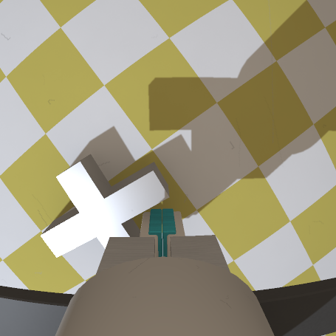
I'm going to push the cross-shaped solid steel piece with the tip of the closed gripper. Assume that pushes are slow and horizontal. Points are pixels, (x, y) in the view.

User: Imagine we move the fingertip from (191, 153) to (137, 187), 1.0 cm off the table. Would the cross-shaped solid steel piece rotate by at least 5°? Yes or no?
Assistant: No
